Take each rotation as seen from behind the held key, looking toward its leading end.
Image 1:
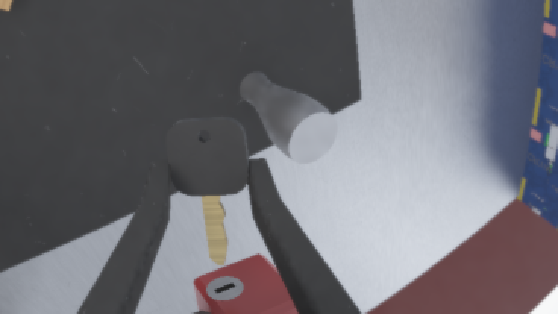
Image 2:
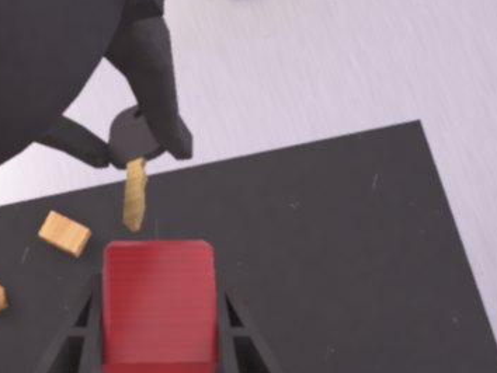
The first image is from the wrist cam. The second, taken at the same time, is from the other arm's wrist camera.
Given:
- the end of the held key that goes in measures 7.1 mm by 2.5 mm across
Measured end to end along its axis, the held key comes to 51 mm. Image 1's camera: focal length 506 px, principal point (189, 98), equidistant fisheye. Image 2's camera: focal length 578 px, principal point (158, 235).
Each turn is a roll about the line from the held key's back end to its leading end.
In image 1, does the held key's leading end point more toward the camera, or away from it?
Away
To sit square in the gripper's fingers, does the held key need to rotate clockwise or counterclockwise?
Counterclockwise
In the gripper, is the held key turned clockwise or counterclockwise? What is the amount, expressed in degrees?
13° clockwise
